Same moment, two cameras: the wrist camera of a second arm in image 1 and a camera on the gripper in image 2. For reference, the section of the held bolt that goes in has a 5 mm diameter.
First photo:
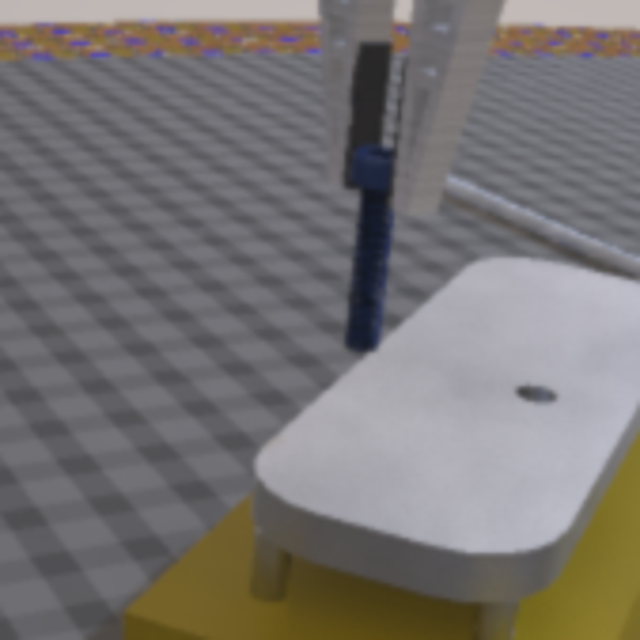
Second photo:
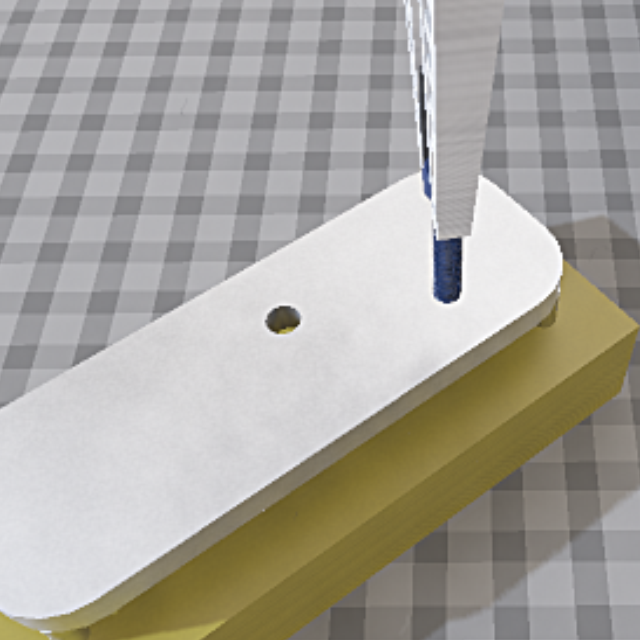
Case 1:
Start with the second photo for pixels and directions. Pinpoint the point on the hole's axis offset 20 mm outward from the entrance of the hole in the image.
(260, 244)
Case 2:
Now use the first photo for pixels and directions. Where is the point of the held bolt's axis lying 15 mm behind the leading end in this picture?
(372, 242)
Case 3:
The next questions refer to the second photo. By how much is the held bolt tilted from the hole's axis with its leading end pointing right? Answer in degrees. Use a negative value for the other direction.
-2.0
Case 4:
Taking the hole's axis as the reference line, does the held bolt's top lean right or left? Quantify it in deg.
2.0° right
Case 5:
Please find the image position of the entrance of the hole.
(283, 319)
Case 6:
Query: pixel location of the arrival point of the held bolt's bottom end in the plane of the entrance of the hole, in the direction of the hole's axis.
(447, 328)
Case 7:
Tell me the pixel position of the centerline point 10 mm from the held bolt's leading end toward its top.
(447, 252)
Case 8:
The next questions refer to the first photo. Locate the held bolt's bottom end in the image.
(361, 345)
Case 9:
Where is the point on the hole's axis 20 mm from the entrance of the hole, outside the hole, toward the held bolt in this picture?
(557, 267)
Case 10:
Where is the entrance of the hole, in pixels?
(536, 394)
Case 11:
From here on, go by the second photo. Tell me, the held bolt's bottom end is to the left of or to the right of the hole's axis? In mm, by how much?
29 mm right
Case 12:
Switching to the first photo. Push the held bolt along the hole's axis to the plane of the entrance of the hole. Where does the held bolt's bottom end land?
(354, 412)
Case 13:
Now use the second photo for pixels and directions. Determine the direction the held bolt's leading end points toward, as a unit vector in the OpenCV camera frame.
[-0.02, 0.53, 0.85]
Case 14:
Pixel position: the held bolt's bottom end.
(446, 293)
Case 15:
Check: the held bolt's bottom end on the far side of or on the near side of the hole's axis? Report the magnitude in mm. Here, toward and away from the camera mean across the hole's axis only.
8 mm to the near side
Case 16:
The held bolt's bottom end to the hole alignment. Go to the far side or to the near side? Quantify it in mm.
8 mm to the far side
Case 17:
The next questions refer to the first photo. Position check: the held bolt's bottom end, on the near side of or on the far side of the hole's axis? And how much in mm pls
16 mm to the near side
